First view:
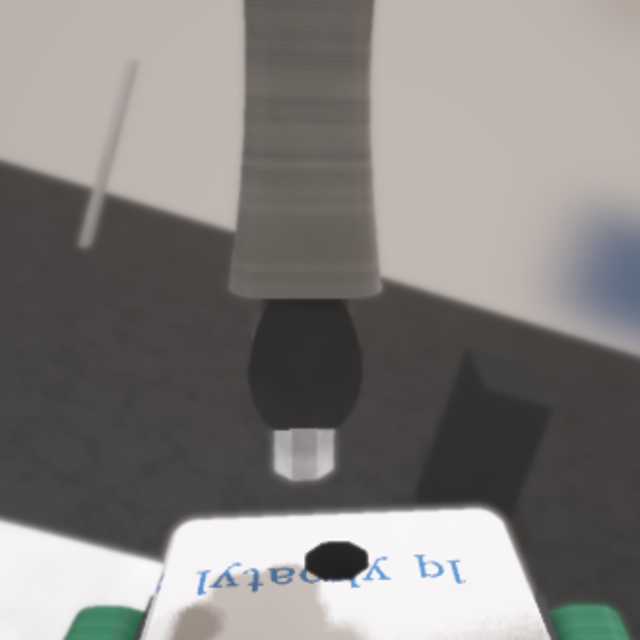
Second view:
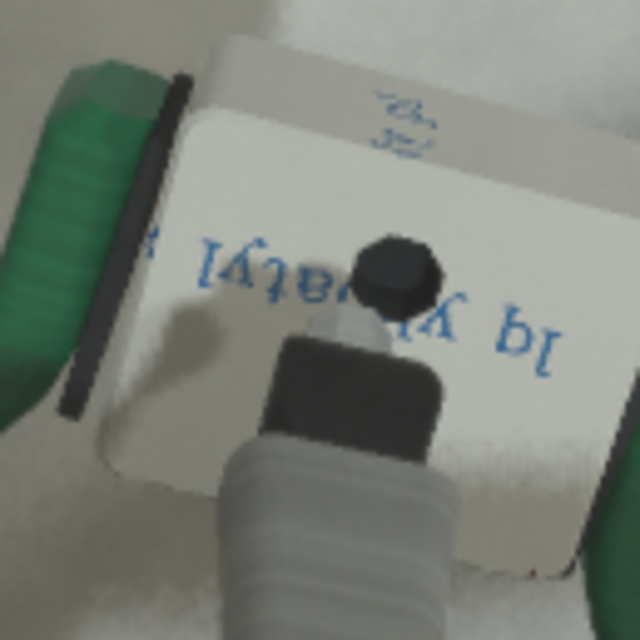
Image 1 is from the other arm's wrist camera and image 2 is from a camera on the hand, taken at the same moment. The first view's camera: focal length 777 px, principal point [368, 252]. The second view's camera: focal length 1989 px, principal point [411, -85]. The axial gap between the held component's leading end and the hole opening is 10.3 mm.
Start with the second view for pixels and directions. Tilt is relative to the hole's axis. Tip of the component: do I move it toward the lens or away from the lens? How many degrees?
Away from the lens, 3°

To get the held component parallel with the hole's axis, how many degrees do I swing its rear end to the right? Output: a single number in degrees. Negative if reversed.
-1
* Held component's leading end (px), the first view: [303, 465]
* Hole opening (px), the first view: [336, 560]
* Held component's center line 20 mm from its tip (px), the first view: [306, 257]
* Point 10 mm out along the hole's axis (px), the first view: [335, 465]
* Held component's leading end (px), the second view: [347, 340]
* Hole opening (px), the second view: [396, 279]
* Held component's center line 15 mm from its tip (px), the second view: [340, 480]
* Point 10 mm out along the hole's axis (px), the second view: [393, 349]
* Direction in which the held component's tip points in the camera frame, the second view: [-0.01, -0.30, 0.95]
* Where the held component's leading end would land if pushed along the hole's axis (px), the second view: [353, 269]
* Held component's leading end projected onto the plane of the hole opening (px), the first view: [306, 562]
